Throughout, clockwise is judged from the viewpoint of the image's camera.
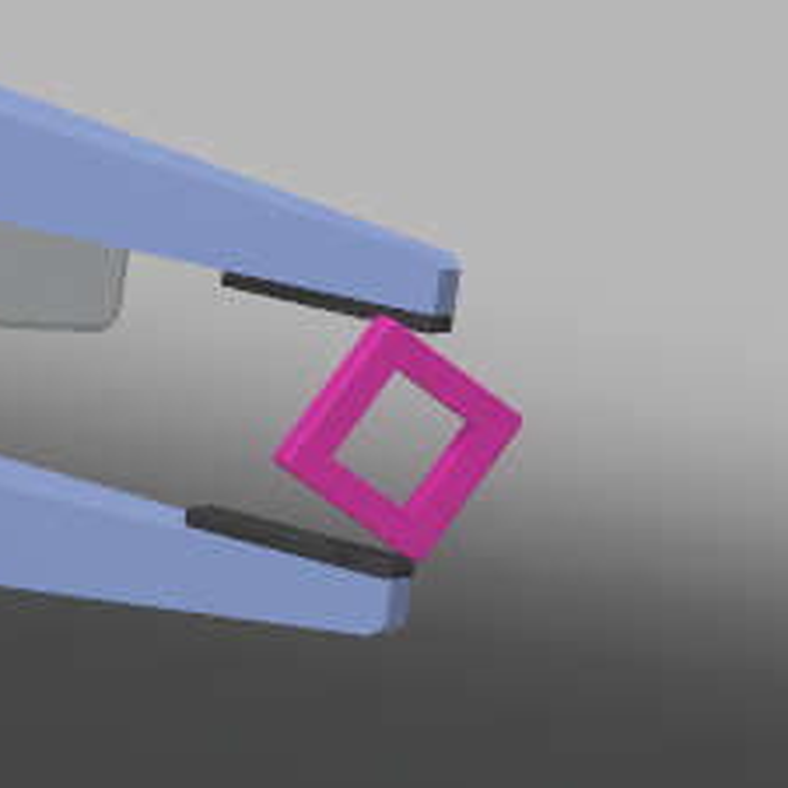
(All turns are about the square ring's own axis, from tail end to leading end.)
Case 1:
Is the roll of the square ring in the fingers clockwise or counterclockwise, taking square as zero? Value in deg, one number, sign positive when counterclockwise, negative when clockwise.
-29
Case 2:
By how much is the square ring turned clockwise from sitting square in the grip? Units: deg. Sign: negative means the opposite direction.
29
